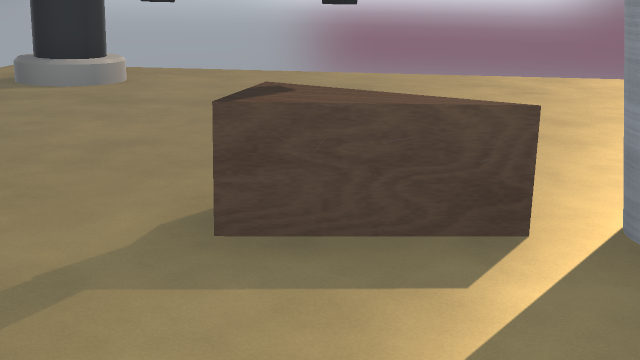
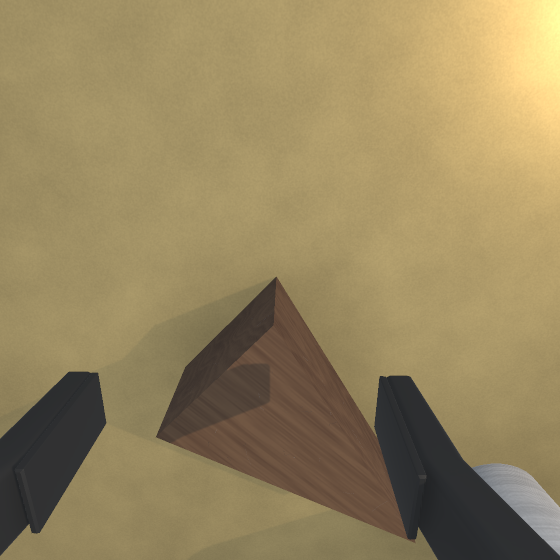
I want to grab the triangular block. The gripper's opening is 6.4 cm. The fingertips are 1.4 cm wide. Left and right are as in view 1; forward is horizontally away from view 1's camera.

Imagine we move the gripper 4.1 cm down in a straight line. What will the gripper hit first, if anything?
Nothing
